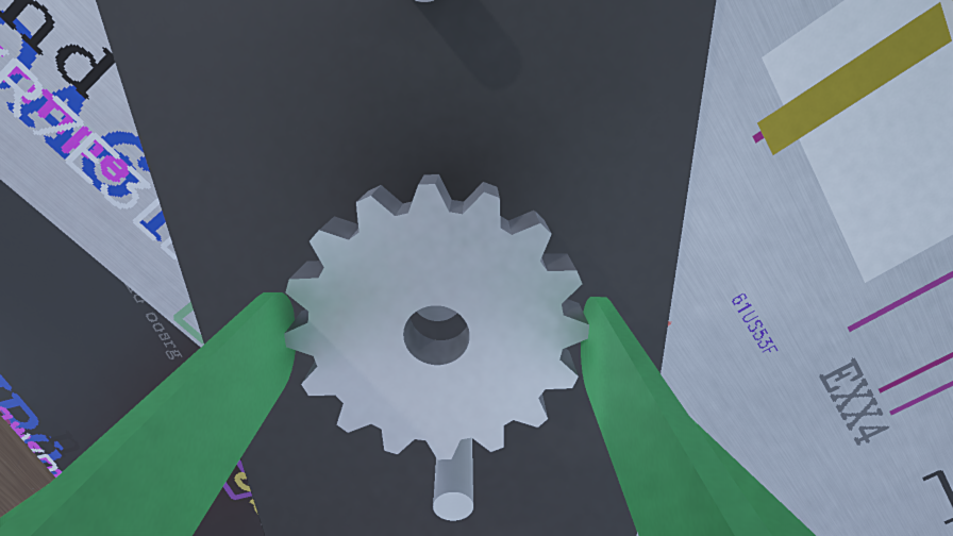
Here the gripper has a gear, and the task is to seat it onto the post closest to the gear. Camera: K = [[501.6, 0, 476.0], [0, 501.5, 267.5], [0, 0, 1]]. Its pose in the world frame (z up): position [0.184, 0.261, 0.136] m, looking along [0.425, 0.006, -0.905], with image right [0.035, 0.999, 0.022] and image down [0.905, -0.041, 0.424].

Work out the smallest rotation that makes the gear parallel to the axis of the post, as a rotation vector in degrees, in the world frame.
[-1, 5, 0]

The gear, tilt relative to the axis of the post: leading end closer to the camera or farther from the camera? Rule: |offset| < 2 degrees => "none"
farther

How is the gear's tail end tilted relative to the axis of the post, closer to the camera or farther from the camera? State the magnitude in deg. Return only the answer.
closer, 5.2 degrees

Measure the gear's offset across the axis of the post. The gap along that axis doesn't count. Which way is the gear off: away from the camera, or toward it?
away

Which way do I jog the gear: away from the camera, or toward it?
toward

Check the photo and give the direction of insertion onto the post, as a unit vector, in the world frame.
[0.00, 0.00, -1.00]

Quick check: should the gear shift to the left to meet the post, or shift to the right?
It should shift to the left.

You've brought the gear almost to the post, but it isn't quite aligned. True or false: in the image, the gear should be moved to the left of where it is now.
True

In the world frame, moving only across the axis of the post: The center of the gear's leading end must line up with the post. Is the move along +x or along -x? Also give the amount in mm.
-x, 2 mm

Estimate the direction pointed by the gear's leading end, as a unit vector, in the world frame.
[0.09, 0.02, -1.00]
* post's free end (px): (437, 299)
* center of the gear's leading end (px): (440, 313)
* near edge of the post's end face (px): (439, 277)
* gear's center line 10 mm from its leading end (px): (436, 335)
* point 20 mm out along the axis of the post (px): (431, 353)
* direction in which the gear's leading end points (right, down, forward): [0.00, -0.34, 0.94]
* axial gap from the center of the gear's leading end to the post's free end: 3 mm
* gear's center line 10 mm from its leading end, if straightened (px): (437, 339)
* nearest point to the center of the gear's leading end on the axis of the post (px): (436, 306)
